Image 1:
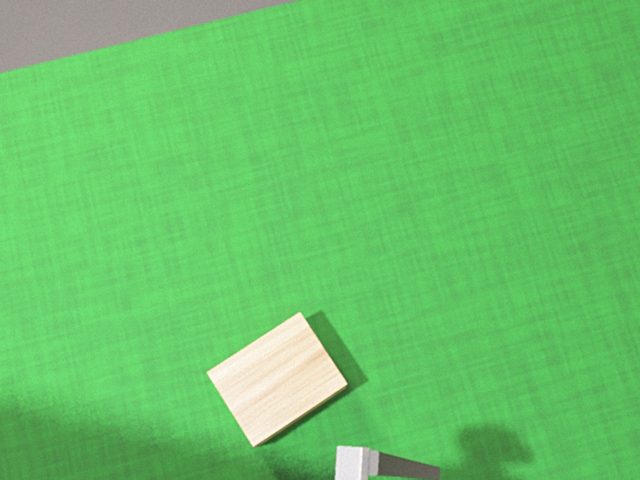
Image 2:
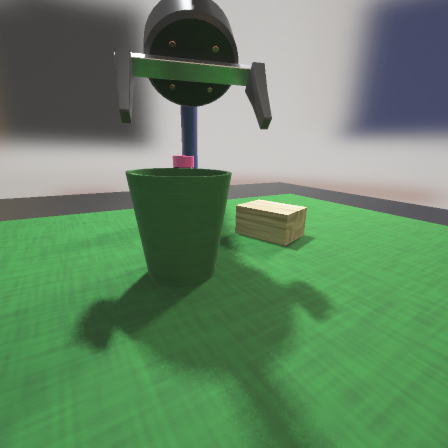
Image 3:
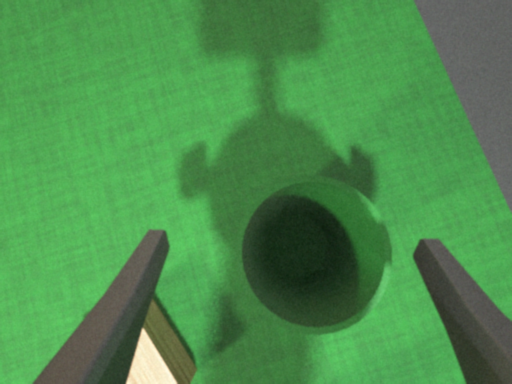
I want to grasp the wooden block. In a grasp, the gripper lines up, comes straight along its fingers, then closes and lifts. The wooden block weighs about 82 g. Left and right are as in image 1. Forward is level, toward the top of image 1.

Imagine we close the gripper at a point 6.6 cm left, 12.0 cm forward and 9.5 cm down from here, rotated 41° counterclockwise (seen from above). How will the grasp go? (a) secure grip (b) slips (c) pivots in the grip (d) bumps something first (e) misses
a
